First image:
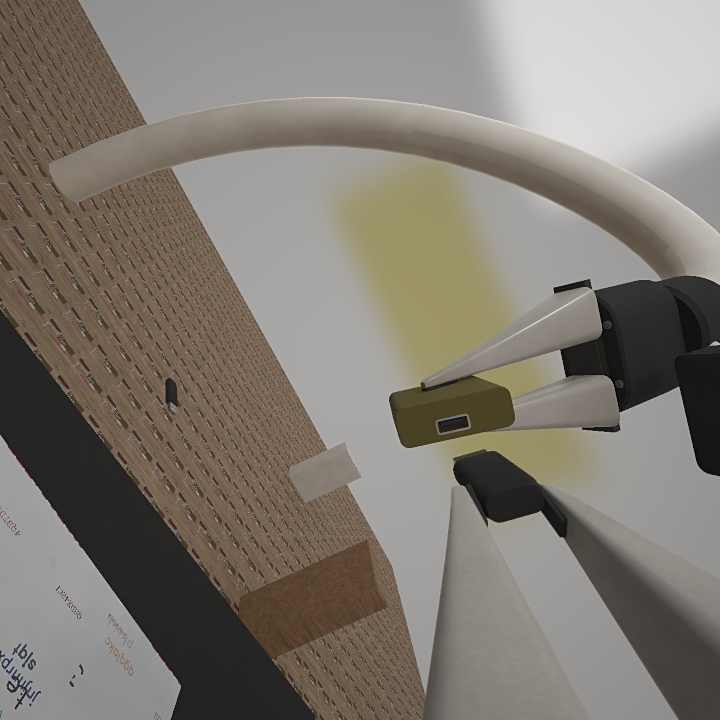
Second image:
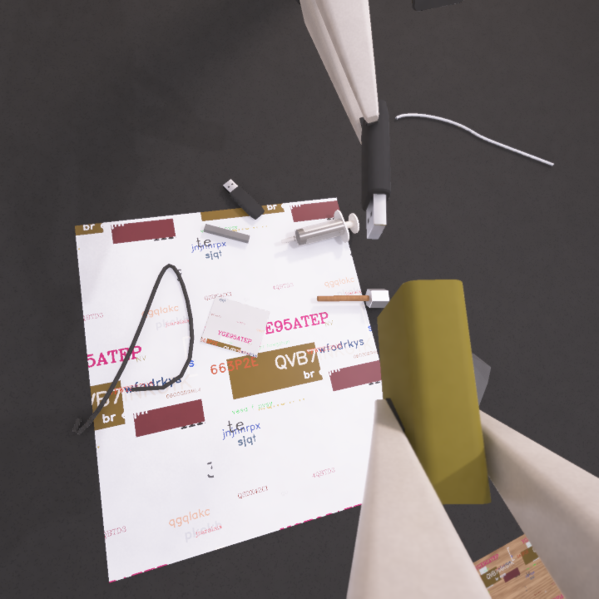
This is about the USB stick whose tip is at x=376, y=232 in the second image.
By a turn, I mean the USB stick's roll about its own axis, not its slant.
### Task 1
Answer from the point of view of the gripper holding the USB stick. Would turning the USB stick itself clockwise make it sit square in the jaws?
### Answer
yes
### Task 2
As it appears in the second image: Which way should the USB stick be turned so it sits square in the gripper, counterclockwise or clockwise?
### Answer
counterclockwise
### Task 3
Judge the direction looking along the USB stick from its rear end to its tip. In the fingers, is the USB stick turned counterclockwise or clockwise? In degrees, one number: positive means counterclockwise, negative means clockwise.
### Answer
15
